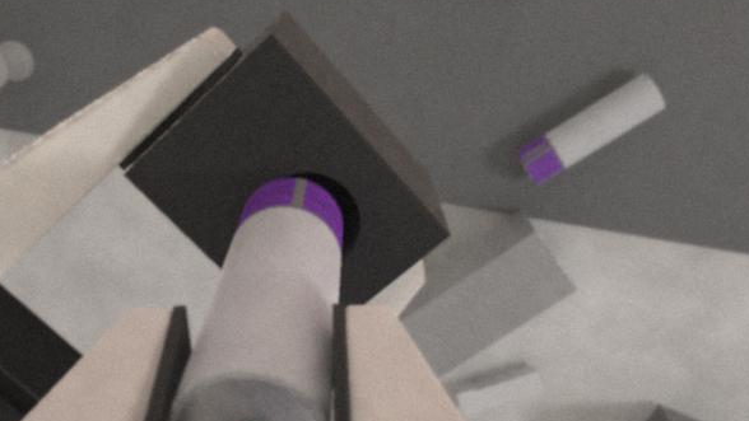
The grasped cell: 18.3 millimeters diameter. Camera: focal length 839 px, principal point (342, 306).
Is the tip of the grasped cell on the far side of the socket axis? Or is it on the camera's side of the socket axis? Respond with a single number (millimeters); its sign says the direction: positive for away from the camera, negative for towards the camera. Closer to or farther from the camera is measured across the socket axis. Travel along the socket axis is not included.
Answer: 0.4
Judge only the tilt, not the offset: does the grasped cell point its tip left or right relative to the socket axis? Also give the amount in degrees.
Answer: 1° right
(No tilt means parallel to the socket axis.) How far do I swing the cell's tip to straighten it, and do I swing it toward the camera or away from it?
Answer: 3°, away from the camera
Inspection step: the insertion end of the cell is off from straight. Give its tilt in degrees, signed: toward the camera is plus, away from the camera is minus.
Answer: 3°
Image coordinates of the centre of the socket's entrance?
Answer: (307, 223)
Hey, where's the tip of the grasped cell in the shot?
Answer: (292, 225)
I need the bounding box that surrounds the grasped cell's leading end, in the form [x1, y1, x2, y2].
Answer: [242, 177, 342, 271]
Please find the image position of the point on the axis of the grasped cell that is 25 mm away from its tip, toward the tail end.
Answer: (279, 285)
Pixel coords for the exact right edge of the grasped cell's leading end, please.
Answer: (342, 232)
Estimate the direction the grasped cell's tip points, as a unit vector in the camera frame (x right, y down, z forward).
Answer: [0.02, -0.46, 0.89]
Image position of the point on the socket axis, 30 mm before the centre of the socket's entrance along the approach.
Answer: (300, 290)
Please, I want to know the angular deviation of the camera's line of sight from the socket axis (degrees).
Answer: 19
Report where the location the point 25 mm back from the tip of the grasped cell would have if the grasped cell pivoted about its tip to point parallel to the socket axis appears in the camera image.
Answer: (283, 279)
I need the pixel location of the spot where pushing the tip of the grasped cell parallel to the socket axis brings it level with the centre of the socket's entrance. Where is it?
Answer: (292, 223)
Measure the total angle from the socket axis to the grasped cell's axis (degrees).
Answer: 3
